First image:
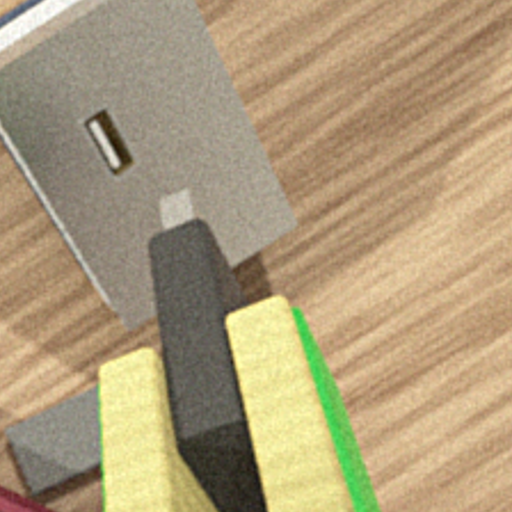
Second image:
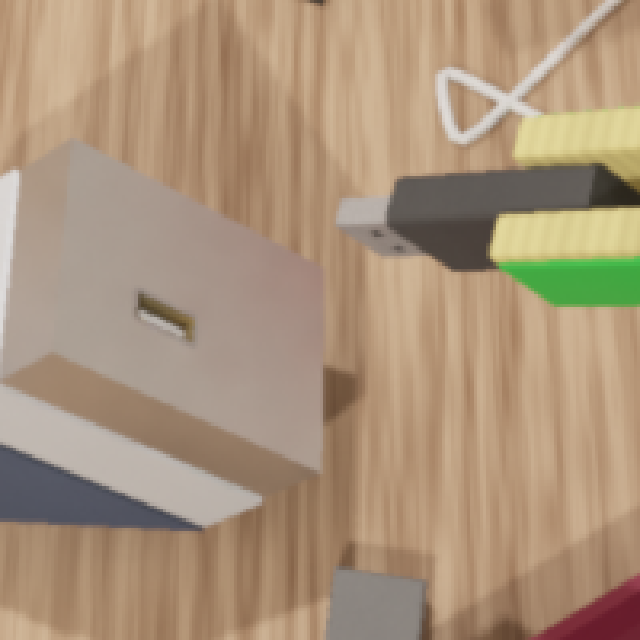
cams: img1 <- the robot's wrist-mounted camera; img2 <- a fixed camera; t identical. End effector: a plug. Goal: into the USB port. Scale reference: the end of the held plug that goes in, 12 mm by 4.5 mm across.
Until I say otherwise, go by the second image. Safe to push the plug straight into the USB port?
Not yet. Tilt the plug's rear end 18° up in the image and 6° away from the camera, pivoting on its tip. Move the plug 1.9 mm up in the image and 1.1 mm toward the camera. Then slide it straight in.

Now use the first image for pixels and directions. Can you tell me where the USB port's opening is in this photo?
(110, 143)

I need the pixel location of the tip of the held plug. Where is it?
(190, 225)

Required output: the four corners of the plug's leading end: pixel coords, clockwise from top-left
(158, 200), (188, 186), (221, 250), (192, 262)

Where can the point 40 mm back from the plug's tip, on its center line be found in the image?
(233, 435)

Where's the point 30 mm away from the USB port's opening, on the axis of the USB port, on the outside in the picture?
(160, 187)

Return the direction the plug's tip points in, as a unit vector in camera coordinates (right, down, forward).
[0.00, -0.64, 0.77]

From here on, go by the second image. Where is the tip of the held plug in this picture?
(361, 228)

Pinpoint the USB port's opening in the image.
(165, 317)

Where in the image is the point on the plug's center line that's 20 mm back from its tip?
(469, 222)

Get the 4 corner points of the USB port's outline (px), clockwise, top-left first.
(137, 291), (194, 318), (193, 344), (135, 316)

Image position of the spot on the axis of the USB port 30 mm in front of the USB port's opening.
(293, 250)

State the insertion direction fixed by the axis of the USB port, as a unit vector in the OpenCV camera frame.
[-0.64, 0.38, 0.67]

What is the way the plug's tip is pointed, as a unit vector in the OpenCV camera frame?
[-0.69, 0.05, 0.72]

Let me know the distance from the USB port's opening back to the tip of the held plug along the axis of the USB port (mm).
42.5 mm

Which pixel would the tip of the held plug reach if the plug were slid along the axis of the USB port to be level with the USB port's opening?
(175, 325)

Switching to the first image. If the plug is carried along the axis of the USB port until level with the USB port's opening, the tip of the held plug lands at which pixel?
(112, 154)

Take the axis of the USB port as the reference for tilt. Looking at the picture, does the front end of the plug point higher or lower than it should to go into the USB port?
higher

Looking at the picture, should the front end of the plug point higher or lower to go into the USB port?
lower

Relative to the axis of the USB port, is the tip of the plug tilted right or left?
right

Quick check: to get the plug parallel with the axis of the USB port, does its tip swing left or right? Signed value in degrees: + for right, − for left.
-11

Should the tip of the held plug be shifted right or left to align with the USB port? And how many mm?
left, 0.4 mm
